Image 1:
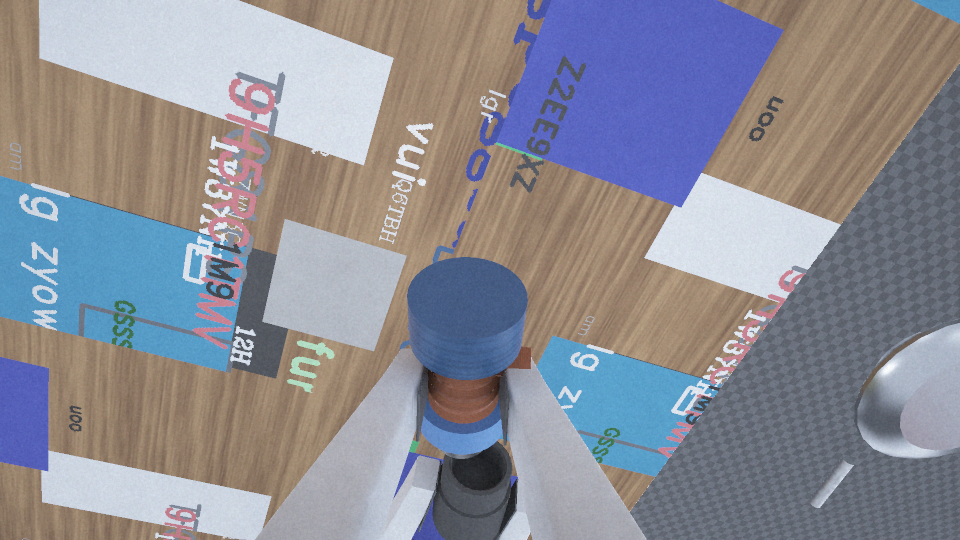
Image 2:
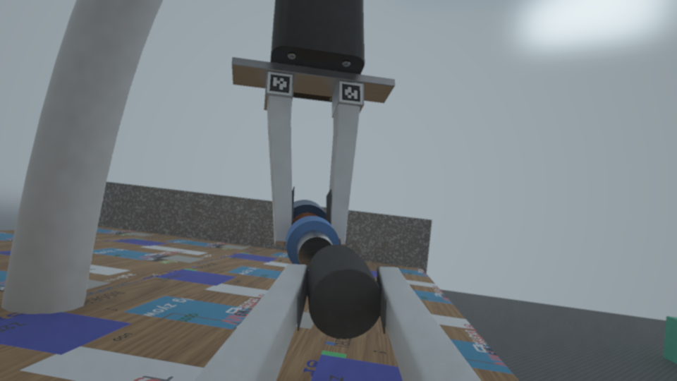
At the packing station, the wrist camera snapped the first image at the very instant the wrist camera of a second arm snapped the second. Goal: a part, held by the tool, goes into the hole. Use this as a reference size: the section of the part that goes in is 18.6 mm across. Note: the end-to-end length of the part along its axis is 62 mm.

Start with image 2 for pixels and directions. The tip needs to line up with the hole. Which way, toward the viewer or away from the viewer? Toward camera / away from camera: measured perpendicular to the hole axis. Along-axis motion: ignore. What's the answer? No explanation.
Away

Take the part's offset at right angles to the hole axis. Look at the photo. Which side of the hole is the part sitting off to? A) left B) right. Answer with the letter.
A

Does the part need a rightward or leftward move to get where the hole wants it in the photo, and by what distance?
Rightward, 6.8 mm

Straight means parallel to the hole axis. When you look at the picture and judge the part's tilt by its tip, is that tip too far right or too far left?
The tip is too far right.

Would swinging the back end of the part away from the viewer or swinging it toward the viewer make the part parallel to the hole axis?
Away

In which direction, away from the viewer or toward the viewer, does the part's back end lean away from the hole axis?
Toward

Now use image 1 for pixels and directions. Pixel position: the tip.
(461, 434)

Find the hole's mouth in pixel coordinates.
(478, 463)

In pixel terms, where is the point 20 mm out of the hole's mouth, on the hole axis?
(485, 430)

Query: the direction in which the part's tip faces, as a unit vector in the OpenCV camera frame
[-0.04, 0.77, 0.64]

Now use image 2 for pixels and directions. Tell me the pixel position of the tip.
(316, 253)

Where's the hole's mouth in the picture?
(335, 270)

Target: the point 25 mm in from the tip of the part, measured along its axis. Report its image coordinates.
(310, 239)

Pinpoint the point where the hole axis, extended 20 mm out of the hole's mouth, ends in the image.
(331, 256)

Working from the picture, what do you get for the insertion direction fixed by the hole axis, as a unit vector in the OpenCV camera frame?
[0.10, 0.15, -0.98]

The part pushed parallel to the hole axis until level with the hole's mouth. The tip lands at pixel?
(319, 266)

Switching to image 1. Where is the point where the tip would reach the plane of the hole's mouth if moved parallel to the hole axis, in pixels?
(456, 465)
